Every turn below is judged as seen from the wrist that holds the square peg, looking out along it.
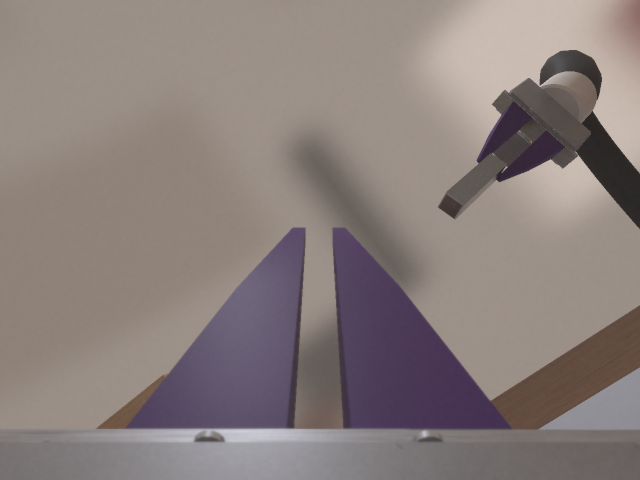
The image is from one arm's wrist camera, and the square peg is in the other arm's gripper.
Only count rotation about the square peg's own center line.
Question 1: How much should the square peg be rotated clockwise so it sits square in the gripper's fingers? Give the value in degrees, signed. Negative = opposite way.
-11

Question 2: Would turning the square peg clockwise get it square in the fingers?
no
